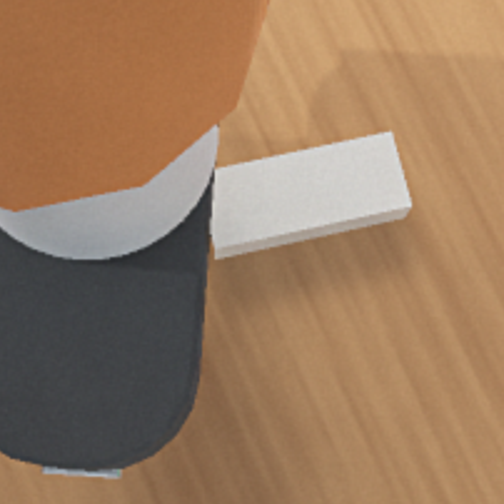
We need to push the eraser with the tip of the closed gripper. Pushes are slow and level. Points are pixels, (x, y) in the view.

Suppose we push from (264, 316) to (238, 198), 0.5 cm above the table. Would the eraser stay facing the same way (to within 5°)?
No.
